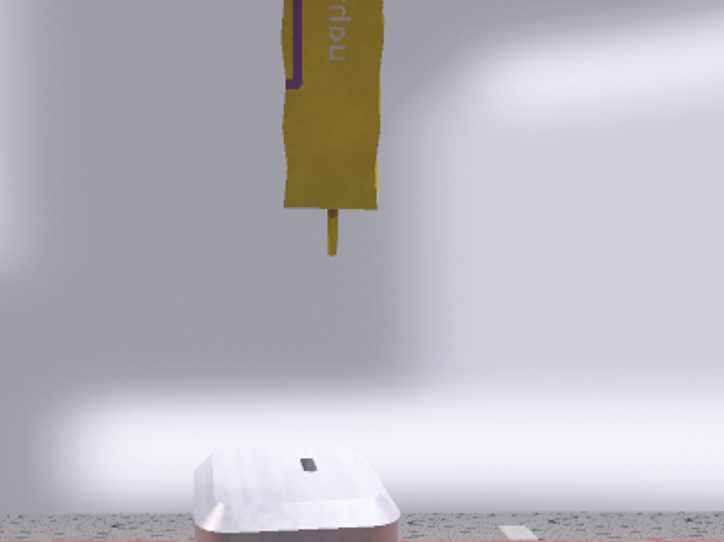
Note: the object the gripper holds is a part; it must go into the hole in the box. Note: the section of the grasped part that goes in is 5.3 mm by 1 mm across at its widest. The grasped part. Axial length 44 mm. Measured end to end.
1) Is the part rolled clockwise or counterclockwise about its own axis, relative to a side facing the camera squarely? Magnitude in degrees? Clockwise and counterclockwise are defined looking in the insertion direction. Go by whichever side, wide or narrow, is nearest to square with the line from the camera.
3° clockwise

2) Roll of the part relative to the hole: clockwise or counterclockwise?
clockwise

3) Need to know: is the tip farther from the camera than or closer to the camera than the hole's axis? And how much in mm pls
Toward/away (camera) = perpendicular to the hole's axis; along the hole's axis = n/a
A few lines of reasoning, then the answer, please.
Tip at (332, 247), hole at (308, 464)
Gap along the axis ≈ 28.0 mm
Pushed straight in, it lands at (331, 484)
Its miss has a component of 19.8 px closer to the camera
Scale that way ≈ 2.54 px/mm
Offset = 19.8 / 2.54 = 7.8 mm
Answer: 7.8 mm closer

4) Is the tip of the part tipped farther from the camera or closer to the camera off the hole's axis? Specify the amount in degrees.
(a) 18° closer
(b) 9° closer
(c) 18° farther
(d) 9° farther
c
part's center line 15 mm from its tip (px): (334, 111)
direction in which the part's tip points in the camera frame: [0.01, 0.87, 0.50]
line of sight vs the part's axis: 69°
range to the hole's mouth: 11.1 cm
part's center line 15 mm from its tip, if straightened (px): (333, 108)
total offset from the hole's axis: 8.3 mm
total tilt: 18°
